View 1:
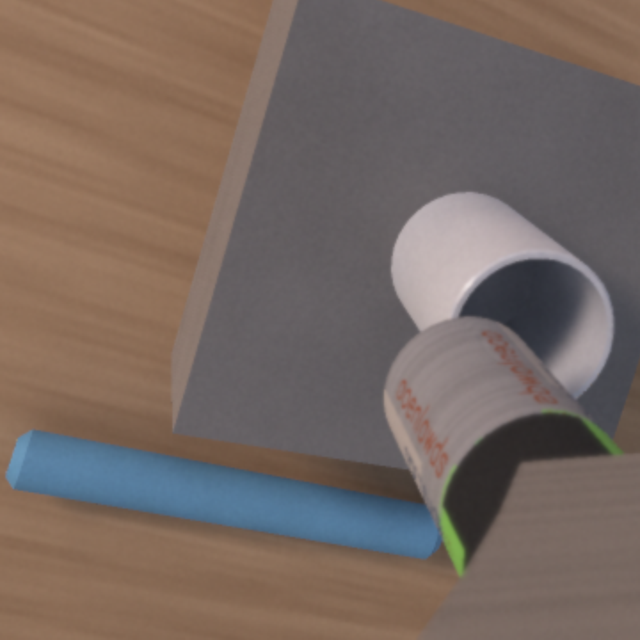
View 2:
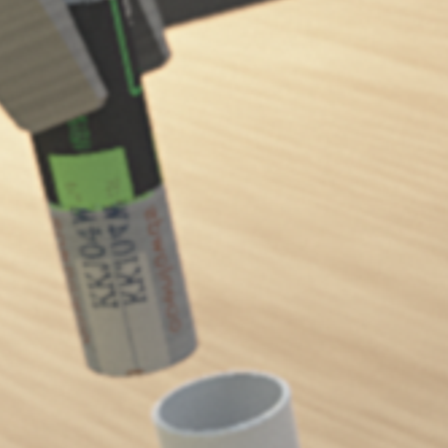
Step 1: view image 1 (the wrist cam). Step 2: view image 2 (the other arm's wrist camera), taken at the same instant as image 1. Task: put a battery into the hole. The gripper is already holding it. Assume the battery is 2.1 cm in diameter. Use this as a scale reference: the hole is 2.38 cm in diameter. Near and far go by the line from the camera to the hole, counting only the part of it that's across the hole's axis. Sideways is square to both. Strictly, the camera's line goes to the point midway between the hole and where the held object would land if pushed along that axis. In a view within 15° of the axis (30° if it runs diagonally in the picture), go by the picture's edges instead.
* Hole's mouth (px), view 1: (532, 336)
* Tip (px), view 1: (461, 390)
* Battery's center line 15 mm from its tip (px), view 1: (490, 433)
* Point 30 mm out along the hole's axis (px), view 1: (604, 412)
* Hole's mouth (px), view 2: (221, 400)
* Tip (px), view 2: (143, 353)
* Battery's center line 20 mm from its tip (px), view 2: (121, 258)
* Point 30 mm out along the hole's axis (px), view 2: (191, 259)
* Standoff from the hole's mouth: 10.5 mm
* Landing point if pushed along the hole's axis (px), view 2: (154, 401)
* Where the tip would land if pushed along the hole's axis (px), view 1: (444, 363)
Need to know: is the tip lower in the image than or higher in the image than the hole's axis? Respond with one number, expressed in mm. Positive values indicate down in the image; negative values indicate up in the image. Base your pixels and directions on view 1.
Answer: +2.4
